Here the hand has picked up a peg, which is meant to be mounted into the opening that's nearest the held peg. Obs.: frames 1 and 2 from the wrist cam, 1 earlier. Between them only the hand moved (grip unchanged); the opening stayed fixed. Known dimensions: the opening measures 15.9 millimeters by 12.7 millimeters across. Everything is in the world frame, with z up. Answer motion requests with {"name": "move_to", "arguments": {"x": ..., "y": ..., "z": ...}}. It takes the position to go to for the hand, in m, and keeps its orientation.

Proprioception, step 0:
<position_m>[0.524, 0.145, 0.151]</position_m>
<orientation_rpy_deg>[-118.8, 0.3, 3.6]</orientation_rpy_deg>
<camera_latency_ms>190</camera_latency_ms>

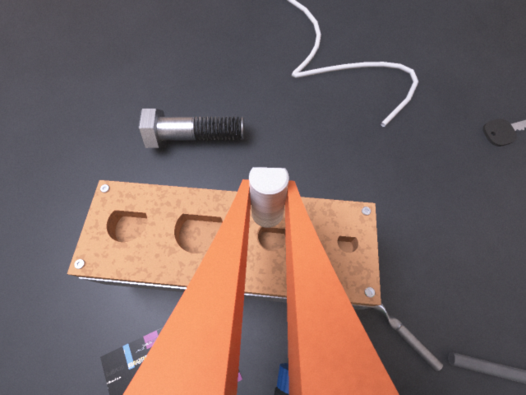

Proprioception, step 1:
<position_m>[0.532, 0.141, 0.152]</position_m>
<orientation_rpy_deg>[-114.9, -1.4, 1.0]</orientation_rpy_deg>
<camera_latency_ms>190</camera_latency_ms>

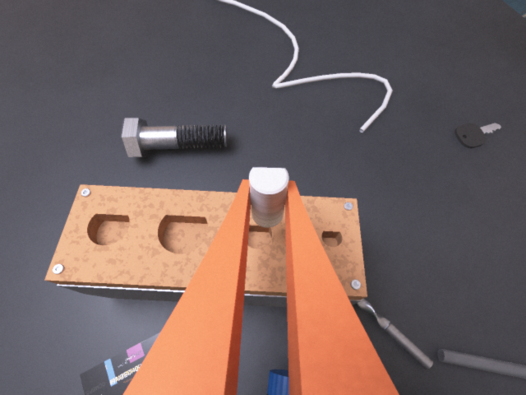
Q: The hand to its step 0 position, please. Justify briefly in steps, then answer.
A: Now at [0.532, 0.141, 0.152]
Move by [-0.008, 0.004, -0.001]
x: 0.532 - 0.008 = 0.524
y: 0.141 + 0.004 = 0.145
z: 0.152 - 0.001 = 0.151
Answer: {"name": "move_to", "arguments": {"x": 0.524, "y": 0.145, "z": 0.151}}

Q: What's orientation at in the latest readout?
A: [-114.9, -1.4, 1.0]
